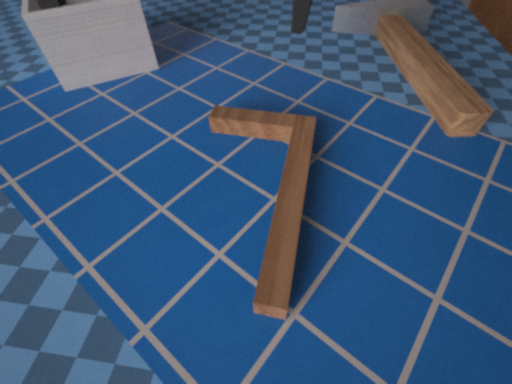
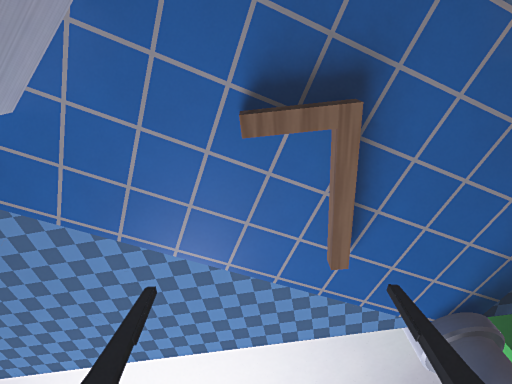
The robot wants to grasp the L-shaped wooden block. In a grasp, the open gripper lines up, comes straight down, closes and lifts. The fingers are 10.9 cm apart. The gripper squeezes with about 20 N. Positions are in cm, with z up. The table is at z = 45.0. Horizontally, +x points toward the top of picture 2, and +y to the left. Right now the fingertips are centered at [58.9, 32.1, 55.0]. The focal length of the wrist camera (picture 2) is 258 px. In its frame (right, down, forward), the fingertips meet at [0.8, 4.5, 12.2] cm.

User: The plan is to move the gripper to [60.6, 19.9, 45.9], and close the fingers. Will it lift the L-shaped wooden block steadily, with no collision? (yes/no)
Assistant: no
